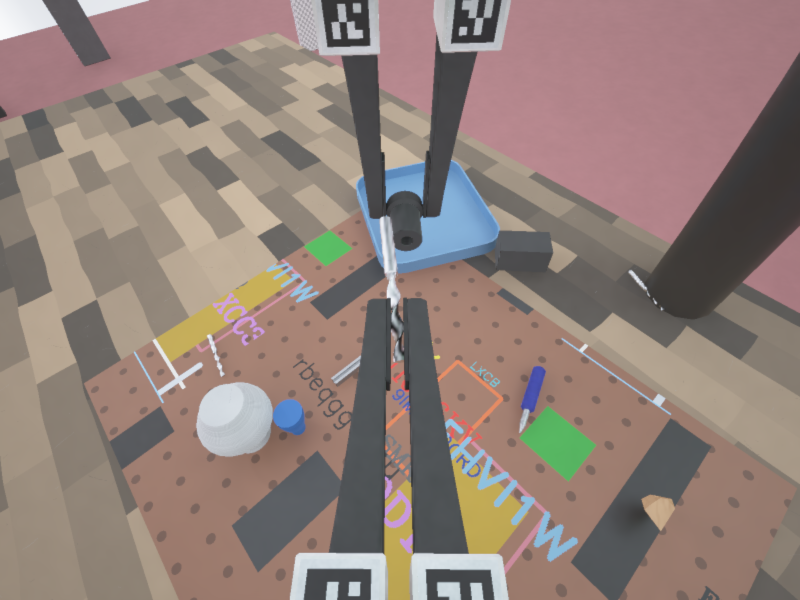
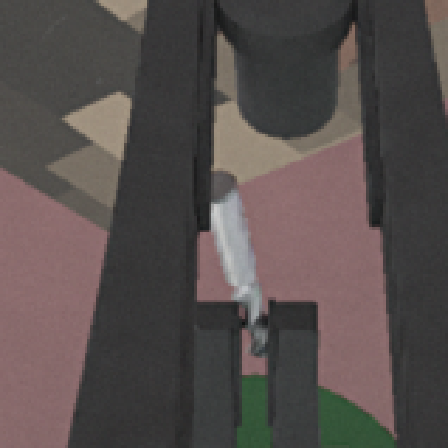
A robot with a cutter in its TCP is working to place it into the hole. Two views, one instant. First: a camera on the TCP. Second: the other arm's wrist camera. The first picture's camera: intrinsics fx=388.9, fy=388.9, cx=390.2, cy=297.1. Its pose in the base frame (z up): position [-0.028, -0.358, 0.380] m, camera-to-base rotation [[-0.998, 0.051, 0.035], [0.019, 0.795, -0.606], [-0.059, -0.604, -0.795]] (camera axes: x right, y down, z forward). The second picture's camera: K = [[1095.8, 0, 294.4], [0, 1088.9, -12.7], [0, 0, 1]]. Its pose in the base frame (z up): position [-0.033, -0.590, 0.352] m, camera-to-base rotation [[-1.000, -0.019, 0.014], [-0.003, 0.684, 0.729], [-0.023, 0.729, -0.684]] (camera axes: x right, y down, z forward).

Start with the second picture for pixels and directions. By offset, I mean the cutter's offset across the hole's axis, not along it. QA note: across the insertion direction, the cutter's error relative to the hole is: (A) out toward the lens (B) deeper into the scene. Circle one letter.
A
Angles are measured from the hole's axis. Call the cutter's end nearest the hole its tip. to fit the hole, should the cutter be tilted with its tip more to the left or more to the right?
right
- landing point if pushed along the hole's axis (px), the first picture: (385, 219)
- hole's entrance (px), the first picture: (406, 241)
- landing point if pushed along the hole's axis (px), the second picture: (218, 183)
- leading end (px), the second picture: (218, 184)
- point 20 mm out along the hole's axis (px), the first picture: (409, 278)
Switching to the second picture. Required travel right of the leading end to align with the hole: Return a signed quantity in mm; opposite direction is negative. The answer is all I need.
9
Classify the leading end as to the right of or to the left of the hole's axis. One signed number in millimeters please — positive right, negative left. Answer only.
-9
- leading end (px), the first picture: (385, 219)
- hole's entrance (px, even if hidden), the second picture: (287, 99)
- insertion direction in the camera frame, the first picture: [-0.03, -0.81, 0.59]
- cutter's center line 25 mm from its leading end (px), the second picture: (239, 267)
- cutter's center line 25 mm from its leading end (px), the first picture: (391, 271)
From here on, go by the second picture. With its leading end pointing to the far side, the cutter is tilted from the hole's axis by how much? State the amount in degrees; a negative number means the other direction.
-4.2
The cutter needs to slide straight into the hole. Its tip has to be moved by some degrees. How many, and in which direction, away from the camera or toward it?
4.2 degrees, away from the camera.
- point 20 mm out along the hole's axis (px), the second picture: (289, 181)
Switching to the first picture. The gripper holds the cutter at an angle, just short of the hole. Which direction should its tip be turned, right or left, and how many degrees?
Right, 3.3 degrees
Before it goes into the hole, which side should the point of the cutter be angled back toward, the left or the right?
It should be angled back toward the right.
